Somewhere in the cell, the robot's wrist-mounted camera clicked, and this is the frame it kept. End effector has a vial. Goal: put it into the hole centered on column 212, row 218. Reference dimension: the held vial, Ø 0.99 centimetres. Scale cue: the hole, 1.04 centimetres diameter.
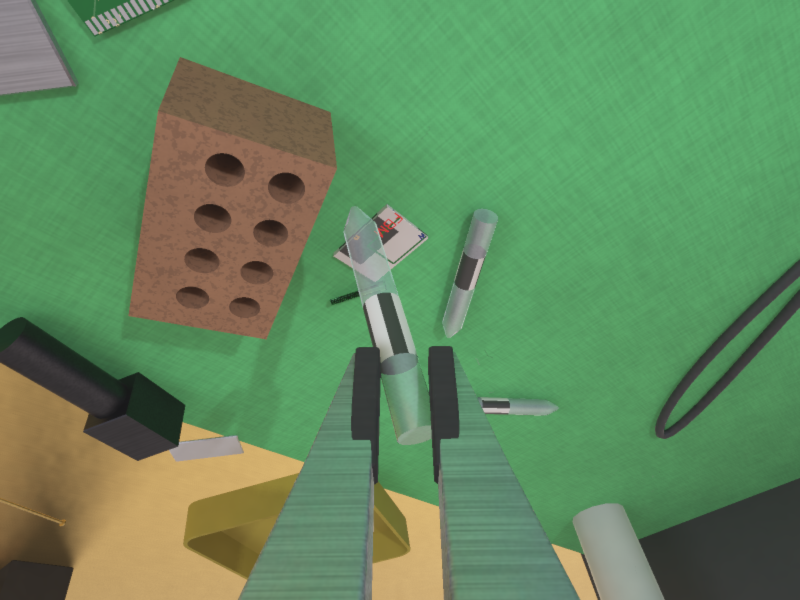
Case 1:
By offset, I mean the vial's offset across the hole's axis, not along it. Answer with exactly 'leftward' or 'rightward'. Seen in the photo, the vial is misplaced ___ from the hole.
rightward
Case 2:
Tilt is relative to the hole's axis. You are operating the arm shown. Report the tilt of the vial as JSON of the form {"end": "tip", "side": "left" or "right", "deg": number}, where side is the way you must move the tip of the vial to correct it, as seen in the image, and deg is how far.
{"end": "tip", "side": "right", "deg": 7}
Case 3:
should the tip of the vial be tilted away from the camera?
yes
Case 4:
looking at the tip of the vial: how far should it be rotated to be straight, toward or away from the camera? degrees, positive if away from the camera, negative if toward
+7°
